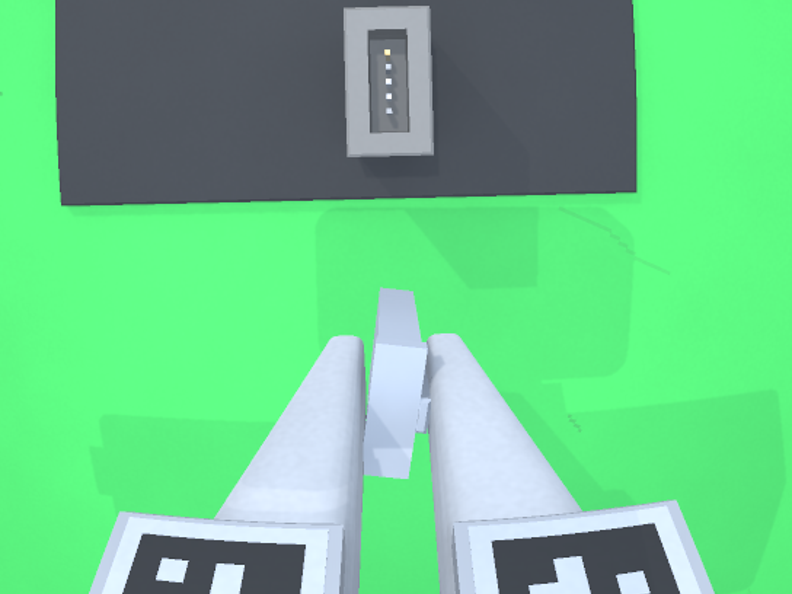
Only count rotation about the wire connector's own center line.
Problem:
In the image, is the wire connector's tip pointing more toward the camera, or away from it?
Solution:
away

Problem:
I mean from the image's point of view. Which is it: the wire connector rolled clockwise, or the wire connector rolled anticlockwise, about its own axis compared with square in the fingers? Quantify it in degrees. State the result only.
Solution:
8° clockwise

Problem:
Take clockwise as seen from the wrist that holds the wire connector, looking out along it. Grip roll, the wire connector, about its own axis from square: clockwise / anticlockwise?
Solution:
clockwise
